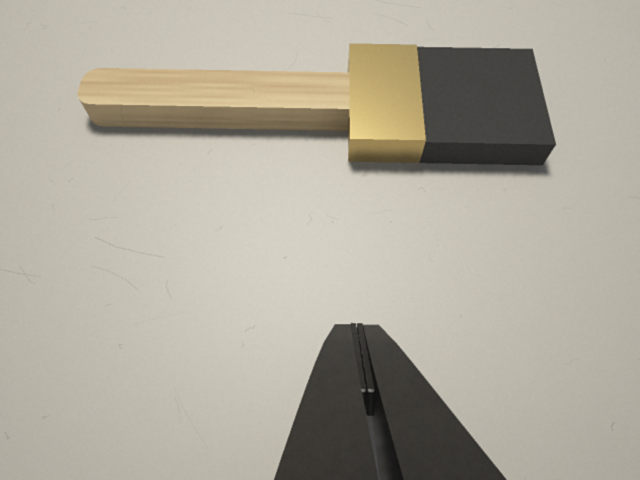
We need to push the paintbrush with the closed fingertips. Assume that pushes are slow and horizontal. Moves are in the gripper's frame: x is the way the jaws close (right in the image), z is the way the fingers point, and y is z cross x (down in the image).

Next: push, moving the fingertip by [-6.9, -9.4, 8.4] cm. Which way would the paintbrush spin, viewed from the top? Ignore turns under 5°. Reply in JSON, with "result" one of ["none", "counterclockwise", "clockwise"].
{"result": "clockwise"}

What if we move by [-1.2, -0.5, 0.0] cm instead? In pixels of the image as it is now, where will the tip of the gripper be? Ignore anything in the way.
[313, 315]

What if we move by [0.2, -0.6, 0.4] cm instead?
[362, 308]
